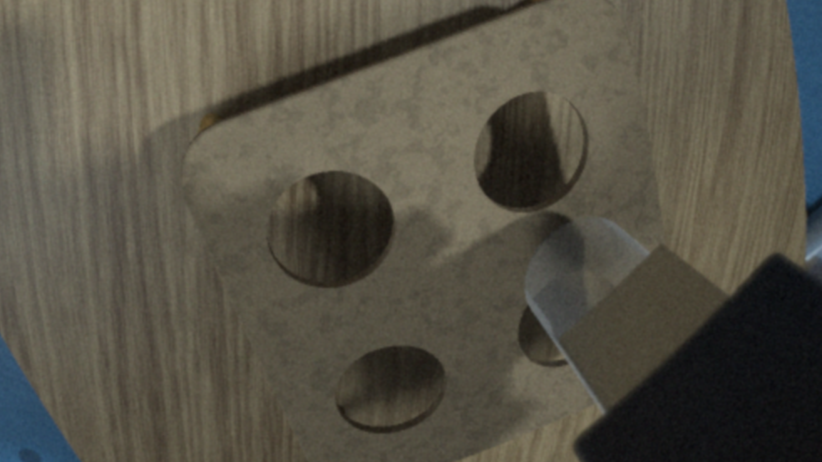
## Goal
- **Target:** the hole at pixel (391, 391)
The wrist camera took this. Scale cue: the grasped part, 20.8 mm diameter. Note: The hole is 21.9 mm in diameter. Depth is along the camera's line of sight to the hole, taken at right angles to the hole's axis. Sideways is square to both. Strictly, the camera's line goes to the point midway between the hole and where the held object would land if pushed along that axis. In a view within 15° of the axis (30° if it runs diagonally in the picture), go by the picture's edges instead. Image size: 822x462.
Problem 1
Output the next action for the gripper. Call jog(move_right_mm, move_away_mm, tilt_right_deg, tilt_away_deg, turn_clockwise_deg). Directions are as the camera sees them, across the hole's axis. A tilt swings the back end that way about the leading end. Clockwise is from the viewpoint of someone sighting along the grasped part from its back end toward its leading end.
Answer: jog(-40.1, 10.0, 0, 1, 0)
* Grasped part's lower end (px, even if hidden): (577, 270)
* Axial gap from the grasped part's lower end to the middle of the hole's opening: 0.89 cm
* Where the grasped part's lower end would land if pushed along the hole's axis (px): (557, 249)
